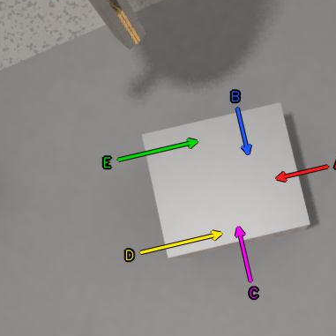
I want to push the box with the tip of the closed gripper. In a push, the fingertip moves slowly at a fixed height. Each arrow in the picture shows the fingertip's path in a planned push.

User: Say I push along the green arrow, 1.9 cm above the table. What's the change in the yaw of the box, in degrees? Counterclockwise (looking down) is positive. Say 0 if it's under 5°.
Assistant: -22
